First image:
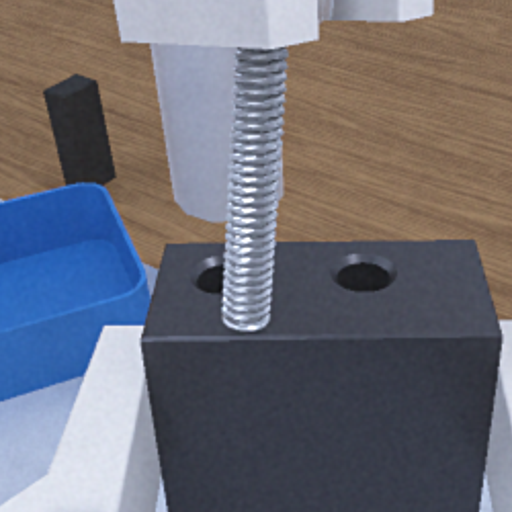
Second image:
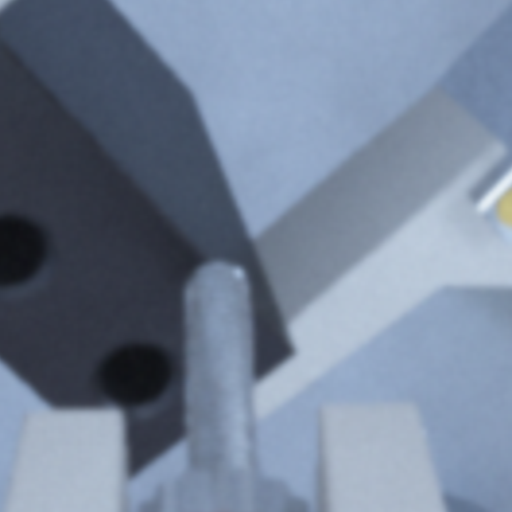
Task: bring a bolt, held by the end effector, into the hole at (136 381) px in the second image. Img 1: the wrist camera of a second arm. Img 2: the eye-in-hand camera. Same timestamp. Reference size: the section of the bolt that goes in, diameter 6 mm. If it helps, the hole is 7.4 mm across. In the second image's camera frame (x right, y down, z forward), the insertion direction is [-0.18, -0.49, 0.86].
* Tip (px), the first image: (245, 320)
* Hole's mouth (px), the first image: (223, 274)
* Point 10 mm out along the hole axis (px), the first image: (218, 211)
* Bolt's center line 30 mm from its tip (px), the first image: (259, 81)
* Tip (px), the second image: (217, 288)
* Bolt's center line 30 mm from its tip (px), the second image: (222, 479)
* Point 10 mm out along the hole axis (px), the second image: (150, 439)
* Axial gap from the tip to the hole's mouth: 2.2 mm
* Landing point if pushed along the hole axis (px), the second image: (214, 276)
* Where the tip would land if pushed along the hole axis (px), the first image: (246, 333)
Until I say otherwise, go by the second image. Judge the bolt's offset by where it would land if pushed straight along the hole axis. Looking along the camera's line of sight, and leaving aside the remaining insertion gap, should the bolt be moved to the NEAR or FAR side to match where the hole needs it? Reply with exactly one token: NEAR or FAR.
FAR
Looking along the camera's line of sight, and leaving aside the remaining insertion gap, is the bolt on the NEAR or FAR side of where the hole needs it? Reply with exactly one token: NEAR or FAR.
NEAR
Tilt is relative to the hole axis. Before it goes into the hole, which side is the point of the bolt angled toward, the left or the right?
It's angled toward the right.
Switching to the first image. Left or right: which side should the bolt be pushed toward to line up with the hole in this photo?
left
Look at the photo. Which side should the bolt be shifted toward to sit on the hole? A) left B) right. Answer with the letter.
A
